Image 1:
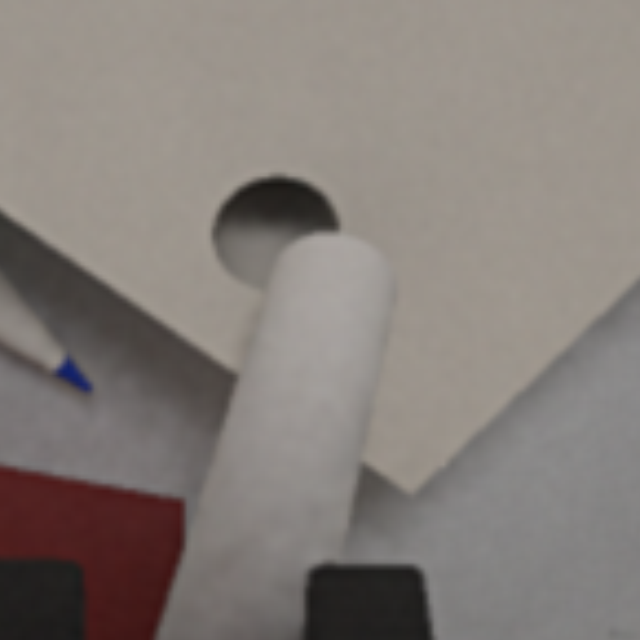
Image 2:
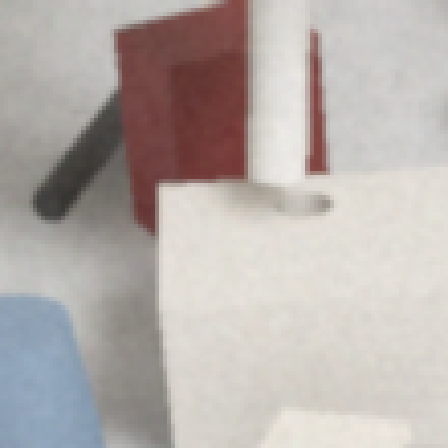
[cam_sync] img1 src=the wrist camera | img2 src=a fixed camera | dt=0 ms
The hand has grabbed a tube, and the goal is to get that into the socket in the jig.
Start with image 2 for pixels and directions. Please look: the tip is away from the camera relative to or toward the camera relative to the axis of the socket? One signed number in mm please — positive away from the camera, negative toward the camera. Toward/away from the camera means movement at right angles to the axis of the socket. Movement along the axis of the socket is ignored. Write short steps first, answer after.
Image 2: tip at [277, 178], socket at [304, 205]
Image 1: tip at [333, 288], socket at [276, 235]
Let g be the gap along the axis, d the offset away from image 2's camera, and s the offset to the right in image 2
s ≈ -4.7 mm
In image 2 it looks 5.4 mm out along the axis: 0.91 g + 0.42 d = 5.4
In image 1 it looks 4.6 mm across the axis (right is positive): -0.68 d - 0.73 s = 4.6
Solving: g = 6.7 mm, d = -1.7 mm
Answer: -1.7
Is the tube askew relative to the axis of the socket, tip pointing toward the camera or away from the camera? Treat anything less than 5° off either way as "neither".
toward
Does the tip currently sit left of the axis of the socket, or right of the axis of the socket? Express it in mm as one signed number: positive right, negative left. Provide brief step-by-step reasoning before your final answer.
Tip at [277, 178], socket at [304, 205]
Gap along the axis ≈ 6.7 mm
Pushed straight in, it lands at [280, 210]
Its miss has a component of 24.5 px left
Scale that way ≈ 5.18 px/mm
Offset = 24.5 / 5.18 = 4.7 mm
Answer: -4.7
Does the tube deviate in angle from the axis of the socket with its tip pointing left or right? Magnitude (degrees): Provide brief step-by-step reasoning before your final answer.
Tip at [277, 178]
30 mm back along its center line: [279, 17]
If it were straight, that would be at [264, 26]
The difference has a component of 15.7 px right
At about 5.36 px/mm, that's 15.7 / 5.36 = 2.9 mm
Its rear end leans asin(2.9 / 30) = 6° that way, so its tip points left
Answer: 6° left
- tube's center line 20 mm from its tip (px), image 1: [295, 431]
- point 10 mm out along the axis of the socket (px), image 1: [279, 290]
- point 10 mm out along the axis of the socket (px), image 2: [300, 156]
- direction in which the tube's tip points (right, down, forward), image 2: [-0.05, 0.89, 0.45]
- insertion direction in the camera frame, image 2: [0.03, 0.79, 0.62]
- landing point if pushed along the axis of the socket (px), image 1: [329, 251]
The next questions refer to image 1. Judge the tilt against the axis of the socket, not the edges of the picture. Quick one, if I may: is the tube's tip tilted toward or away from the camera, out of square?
Toward
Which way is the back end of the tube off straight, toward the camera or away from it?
Away from the camera, by 4°.
